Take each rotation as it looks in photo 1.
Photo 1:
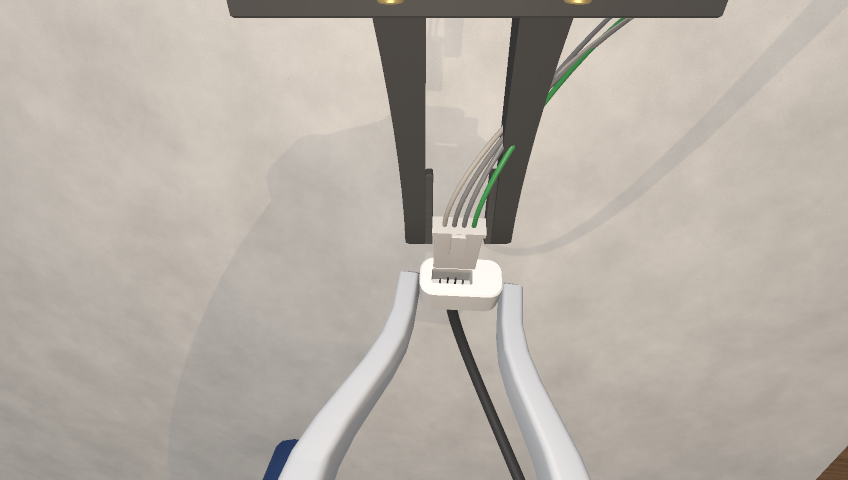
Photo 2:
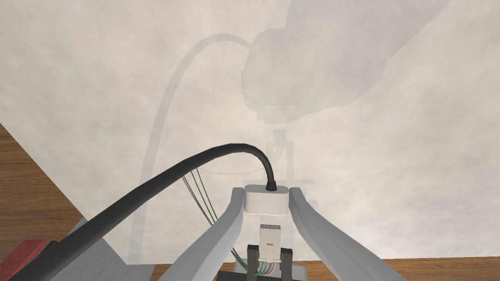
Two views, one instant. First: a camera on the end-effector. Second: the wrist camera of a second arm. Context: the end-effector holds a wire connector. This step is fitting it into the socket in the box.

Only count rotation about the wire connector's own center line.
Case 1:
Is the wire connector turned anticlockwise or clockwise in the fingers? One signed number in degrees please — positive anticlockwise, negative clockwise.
-2.8
